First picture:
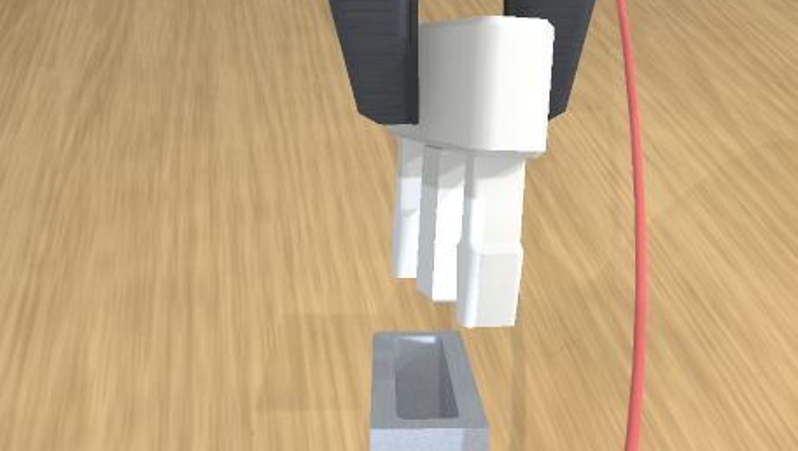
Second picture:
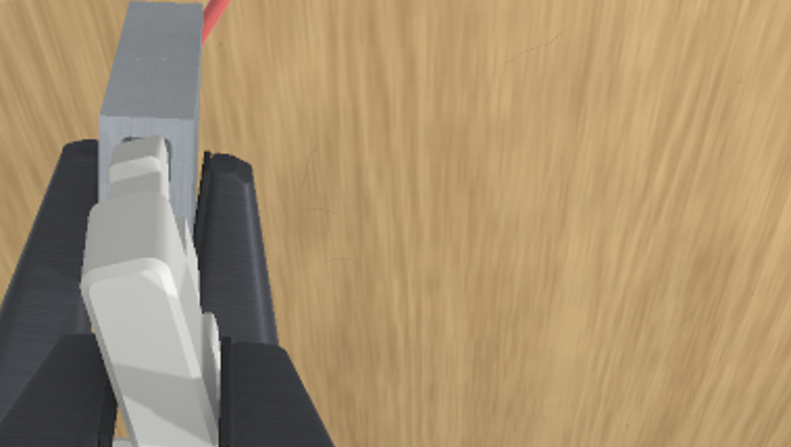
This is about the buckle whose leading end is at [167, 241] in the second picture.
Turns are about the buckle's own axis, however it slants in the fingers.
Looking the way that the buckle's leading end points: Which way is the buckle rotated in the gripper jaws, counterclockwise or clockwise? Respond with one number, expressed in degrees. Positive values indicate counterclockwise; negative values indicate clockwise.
16

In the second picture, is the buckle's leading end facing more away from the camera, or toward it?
away
